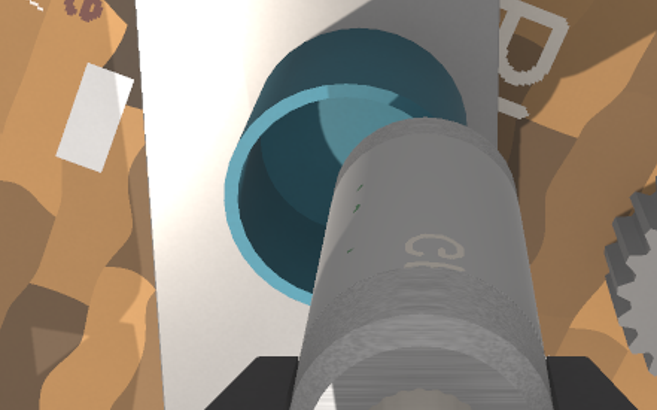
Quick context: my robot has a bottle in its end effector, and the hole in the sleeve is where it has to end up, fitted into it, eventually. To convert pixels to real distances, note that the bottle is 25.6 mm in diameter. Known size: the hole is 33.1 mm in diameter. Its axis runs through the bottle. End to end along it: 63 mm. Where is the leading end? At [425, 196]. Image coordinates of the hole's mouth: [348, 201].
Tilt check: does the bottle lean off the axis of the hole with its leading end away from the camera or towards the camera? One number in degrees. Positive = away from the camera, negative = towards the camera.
0
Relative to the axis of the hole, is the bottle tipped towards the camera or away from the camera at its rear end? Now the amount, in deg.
0°
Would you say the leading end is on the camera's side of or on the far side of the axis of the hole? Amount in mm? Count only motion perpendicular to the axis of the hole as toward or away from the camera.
Camera's side, 5.5 mm
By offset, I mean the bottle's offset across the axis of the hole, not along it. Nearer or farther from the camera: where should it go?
farther
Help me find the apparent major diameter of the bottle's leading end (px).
152 px
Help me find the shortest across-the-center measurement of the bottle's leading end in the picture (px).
138 px
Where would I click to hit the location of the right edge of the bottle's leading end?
[500, 203]
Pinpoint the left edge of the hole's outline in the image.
[238, 191]
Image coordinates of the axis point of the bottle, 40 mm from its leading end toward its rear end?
[422, 374]
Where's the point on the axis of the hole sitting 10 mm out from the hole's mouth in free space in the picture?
[342, 234]
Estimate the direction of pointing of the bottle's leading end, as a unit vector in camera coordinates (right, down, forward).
[0.00, -0.24, 0.97]
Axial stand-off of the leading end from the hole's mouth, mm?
7.0 mm
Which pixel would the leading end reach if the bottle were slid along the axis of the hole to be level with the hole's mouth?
[425, 174]
